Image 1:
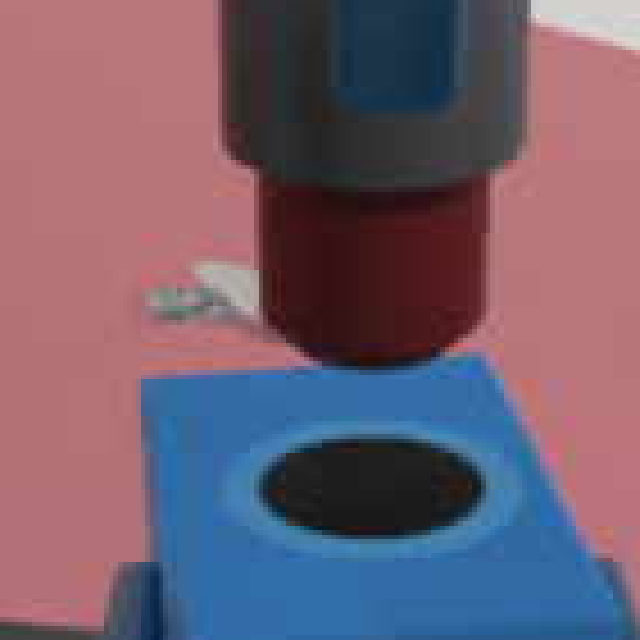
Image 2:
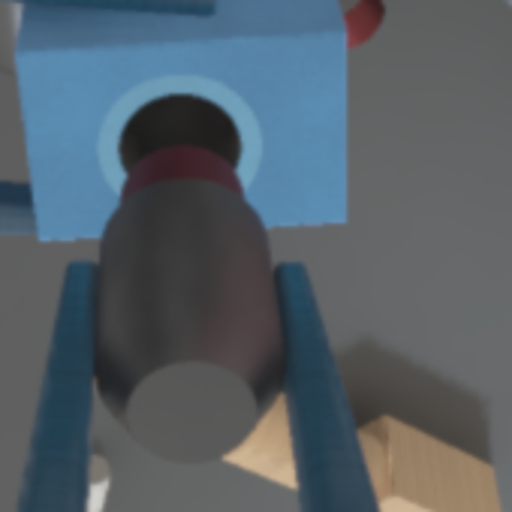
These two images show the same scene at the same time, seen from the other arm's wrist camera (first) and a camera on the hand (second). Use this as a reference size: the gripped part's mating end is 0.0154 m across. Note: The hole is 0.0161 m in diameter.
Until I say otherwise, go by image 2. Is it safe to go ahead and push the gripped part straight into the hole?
Yes. It's lined up and straight, so guide it straight in.
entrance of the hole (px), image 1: (371, 486)
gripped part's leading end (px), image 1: (372, 339)
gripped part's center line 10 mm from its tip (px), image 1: (373, 197)
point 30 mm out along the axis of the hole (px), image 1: (371, 63)
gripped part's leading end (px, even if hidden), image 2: (181, 192)
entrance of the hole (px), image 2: (180, 149)
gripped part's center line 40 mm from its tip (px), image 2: (190, 391)
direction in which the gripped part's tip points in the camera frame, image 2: [0.00, -0.55, 0.84]
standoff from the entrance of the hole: 11.2 mm
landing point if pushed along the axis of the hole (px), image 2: (179, 149)
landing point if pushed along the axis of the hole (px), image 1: (372, 486)
